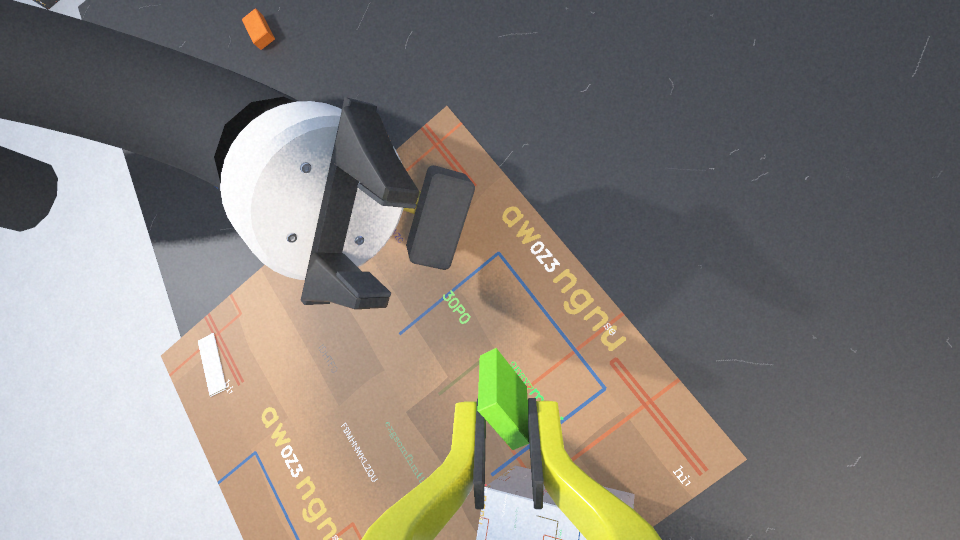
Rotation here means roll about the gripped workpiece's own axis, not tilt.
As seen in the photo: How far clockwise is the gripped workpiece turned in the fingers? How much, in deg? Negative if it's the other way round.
-30.4
